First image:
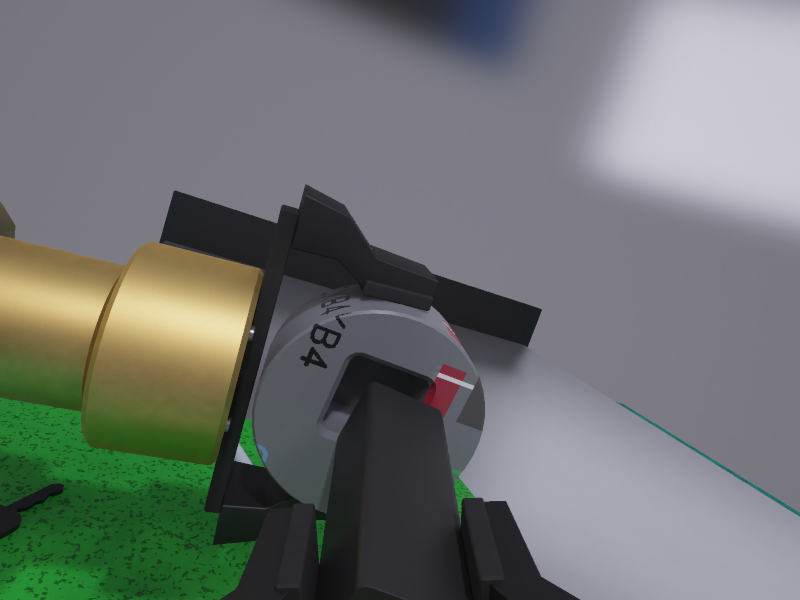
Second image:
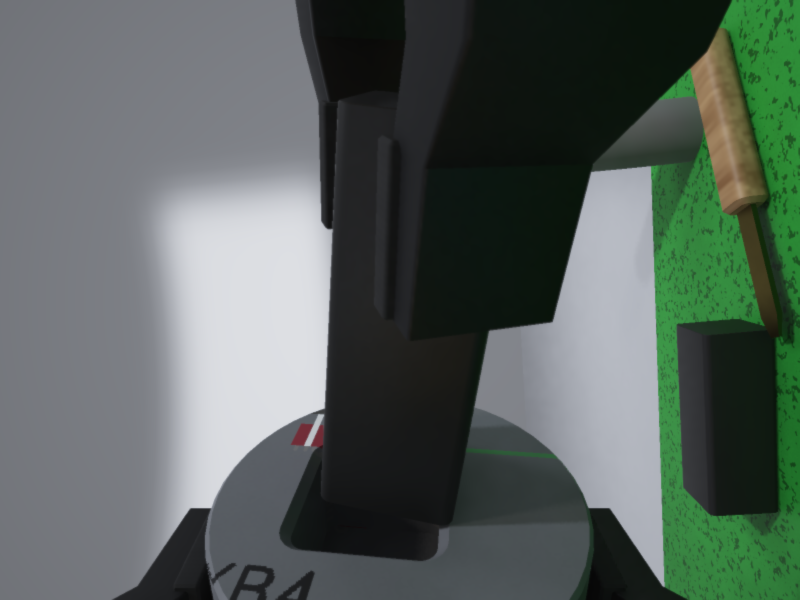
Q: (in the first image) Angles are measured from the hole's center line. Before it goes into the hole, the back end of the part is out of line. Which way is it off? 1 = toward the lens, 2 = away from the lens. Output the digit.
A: 2
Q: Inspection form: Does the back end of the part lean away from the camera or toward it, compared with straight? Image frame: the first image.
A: The back end leans 4° away from the camera.
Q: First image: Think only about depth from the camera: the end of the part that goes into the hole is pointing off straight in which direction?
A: Toward the camera
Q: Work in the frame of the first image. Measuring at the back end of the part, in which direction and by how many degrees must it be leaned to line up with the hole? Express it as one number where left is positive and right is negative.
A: -6°
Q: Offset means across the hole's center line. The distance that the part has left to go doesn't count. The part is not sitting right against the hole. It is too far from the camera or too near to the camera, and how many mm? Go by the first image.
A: Too far from the camera, by 7 mm.
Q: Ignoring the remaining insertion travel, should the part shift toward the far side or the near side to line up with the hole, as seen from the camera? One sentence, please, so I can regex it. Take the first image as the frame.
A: It should shift toward the near side.
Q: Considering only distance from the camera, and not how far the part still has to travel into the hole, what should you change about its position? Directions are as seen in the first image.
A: Move it closer to the camera
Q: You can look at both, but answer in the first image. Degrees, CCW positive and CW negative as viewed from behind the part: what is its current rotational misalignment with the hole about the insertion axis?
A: -3°
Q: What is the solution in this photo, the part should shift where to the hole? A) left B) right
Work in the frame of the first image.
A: A
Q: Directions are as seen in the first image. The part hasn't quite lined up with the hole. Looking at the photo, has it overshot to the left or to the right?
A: It has overshot to the right.
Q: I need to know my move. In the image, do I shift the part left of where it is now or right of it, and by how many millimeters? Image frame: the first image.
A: Left of it, 3 mm
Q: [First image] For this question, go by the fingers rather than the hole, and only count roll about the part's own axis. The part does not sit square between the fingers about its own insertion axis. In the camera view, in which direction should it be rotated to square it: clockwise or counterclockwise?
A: Counterclockwise
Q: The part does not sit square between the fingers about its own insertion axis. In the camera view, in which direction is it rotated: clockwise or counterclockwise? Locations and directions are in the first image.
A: Clockwise
